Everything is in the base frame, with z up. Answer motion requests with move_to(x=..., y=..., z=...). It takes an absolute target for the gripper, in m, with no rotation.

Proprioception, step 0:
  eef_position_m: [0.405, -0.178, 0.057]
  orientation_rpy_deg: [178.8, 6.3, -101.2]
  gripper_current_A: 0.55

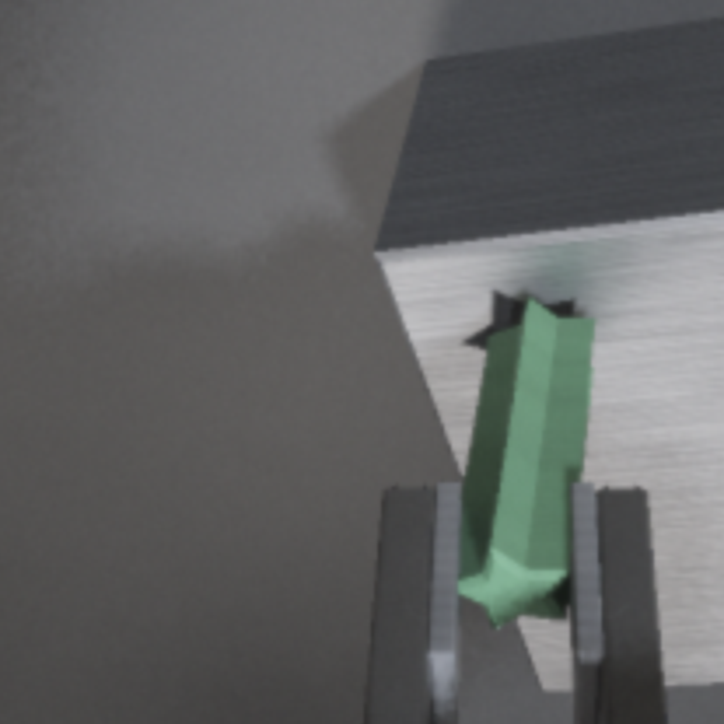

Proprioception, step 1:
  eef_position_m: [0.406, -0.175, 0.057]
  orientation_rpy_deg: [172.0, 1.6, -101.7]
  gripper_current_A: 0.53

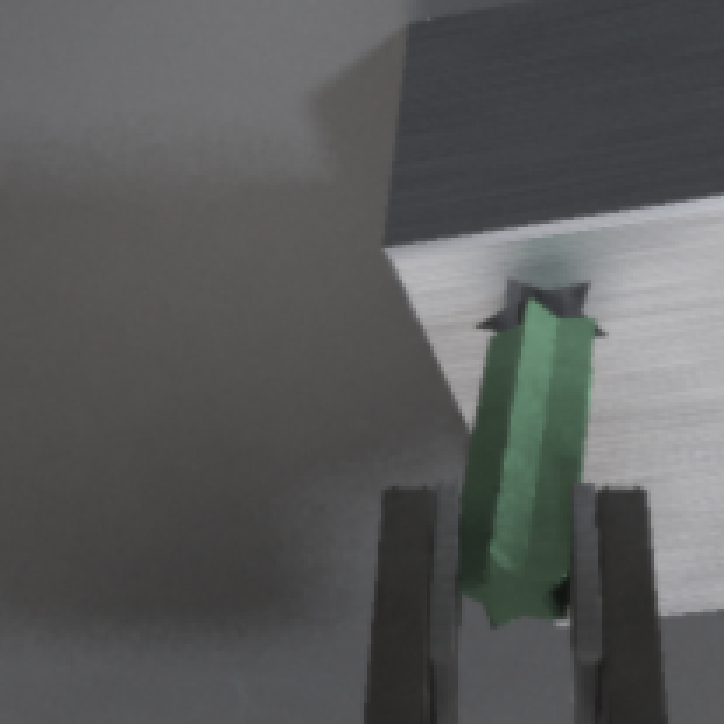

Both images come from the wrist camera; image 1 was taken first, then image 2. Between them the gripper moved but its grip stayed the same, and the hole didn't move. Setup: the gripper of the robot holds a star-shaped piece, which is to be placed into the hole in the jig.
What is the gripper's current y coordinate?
-0.175
